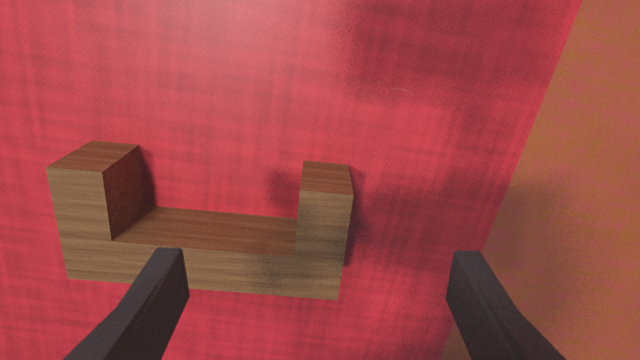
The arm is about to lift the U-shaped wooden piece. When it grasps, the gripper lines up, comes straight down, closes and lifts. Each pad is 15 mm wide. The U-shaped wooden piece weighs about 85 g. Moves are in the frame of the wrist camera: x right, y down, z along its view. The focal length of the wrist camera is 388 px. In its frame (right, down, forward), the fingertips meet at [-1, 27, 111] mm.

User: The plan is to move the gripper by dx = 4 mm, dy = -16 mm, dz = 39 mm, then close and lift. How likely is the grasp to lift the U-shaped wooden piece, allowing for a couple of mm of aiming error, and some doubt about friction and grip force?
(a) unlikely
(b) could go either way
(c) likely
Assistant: a

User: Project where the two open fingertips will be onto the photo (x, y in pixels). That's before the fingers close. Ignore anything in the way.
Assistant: [230, 208] and [425, 210]

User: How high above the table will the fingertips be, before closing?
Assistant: 44 mm

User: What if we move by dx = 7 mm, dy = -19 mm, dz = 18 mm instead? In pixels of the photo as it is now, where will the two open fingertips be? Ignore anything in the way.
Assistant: [226, 202] and [451, 204]

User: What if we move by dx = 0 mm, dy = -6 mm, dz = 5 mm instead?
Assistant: [192, 247] and [443, 250]

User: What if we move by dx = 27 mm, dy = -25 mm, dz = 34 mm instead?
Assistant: [291, 185] and [491, 187]

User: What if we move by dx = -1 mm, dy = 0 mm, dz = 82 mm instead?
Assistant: [242, 233] and [392, 234]
